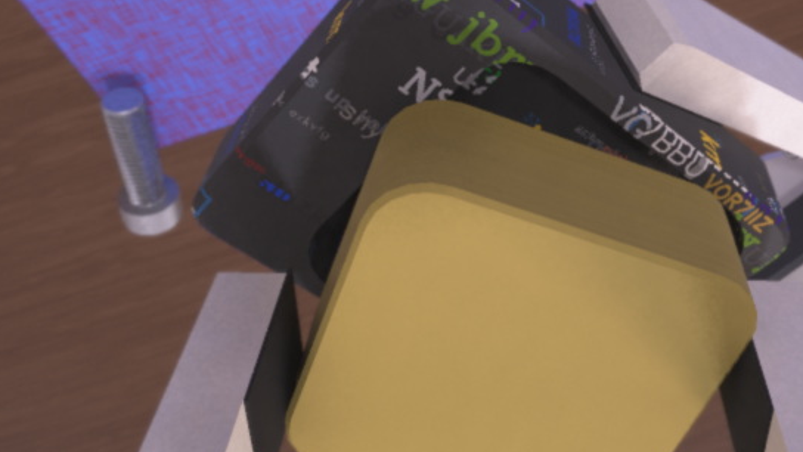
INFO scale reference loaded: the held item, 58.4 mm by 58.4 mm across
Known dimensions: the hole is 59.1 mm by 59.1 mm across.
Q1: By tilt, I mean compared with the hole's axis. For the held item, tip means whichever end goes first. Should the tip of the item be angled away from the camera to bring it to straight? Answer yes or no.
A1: no
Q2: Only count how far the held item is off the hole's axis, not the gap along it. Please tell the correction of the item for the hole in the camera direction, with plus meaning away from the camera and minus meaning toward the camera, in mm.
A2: -2 mm
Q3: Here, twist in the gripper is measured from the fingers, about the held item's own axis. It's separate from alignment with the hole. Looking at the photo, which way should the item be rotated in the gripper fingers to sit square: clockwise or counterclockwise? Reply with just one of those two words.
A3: counterclockwise
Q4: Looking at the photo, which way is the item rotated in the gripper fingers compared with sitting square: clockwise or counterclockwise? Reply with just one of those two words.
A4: clockwise
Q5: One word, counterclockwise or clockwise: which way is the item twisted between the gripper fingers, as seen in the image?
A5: clockwise
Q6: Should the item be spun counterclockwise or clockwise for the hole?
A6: Clockwise
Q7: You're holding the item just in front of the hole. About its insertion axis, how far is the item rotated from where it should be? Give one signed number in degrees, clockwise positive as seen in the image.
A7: -20°
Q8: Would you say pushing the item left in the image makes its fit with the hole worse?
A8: Yes
